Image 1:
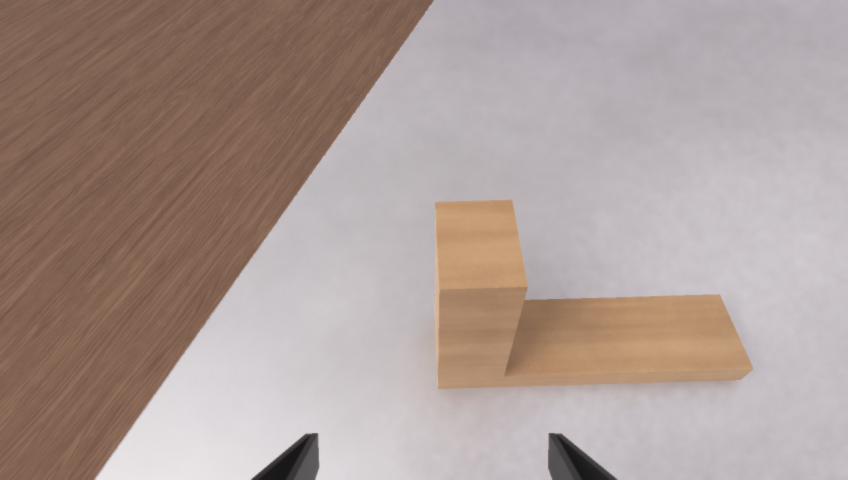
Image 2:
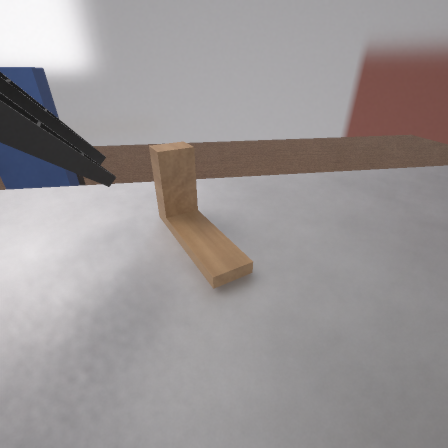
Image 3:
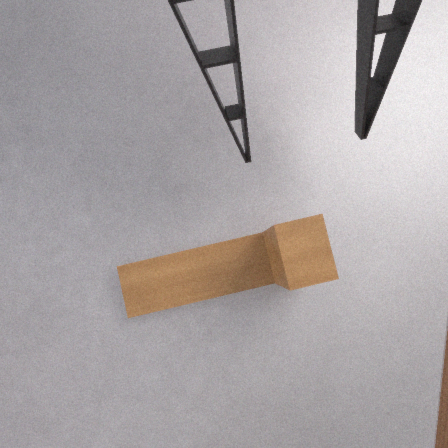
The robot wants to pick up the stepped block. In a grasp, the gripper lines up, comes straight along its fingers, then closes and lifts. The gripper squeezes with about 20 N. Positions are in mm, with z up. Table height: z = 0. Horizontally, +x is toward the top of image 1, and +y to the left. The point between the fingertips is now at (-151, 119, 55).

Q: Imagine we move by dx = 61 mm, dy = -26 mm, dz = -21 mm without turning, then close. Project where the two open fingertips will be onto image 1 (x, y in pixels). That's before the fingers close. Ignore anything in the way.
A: (421, 293) and (583, 292)

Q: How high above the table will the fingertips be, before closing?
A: 34 mm

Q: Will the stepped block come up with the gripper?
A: Yes.
